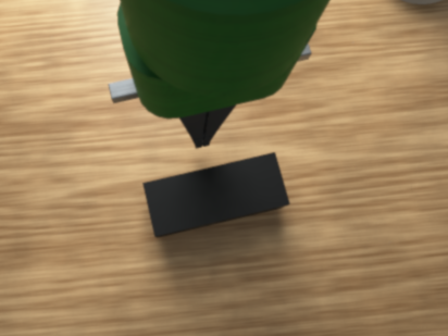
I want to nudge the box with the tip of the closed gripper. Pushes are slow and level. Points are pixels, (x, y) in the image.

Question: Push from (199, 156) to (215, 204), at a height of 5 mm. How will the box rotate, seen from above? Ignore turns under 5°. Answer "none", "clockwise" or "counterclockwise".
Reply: none
